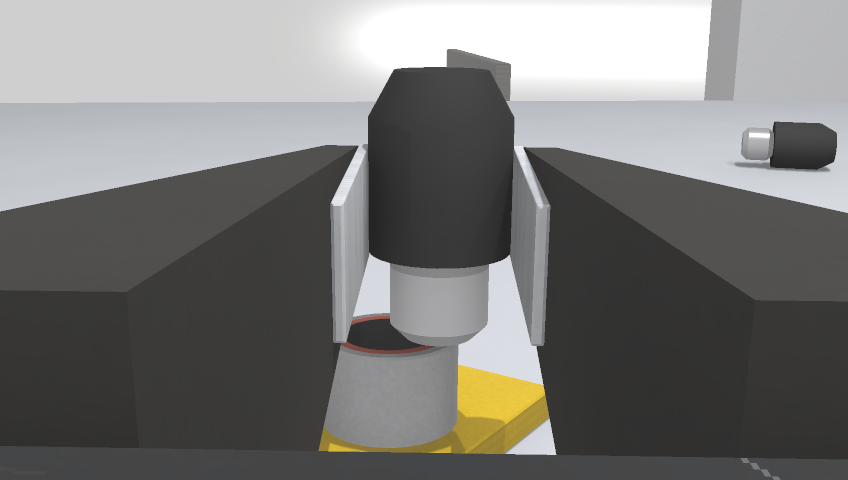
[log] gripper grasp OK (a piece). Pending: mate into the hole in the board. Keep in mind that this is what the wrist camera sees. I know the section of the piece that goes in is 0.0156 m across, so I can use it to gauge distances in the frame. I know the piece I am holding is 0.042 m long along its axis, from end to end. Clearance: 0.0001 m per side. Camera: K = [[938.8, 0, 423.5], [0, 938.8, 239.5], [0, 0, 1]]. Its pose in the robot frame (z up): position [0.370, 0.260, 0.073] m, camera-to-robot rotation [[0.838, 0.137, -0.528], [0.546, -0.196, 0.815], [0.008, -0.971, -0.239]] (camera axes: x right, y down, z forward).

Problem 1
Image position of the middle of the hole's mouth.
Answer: [389, 333]
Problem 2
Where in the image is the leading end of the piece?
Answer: [438, 334]
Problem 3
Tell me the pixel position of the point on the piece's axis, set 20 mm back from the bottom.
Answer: [440, 212]
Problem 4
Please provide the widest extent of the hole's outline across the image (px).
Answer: 95 px
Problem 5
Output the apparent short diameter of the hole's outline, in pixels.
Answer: 32 px
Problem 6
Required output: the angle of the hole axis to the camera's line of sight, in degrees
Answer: 70.5 deg
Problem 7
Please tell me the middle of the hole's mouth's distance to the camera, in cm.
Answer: 15.7 cm
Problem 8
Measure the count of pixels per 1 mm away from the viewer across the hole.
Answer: 2.0
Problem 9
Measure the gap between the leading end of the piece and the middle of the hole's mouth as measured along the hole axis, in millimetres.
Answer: 2 mm
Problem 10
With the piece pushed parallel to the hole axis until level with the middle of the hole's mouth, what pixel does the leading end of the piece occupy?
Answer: [438, 345]
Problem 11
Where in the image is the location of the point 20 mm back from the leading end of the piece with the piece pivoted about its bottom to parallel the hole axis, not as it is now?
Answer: [440, 212]
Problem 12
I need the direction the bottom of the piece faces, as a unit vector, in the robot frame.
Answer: [0.00, 0.00, -1.00]
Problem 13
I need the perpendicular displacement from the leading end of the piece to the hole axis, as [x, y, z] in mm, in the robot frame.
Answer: [-9.6, 0.1, 0.0]
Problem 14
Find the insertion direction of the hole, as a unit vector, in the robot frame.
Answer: [0.00, 0.00, -1.00]
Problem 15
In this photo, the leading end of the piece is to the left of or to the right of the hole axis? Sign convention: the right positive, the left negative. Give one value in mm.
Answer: 8
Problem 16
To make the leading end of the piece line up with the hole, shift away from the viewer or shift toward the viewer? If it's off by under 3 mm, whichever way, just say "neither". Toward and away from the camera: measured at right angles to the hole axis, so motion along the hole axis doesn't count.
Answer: away
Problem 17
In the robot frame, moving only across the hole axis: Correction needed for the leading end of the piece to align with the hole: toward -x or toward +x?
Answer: -x
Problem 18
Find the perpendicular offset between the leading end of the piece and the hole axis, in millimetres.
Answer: 10 mm
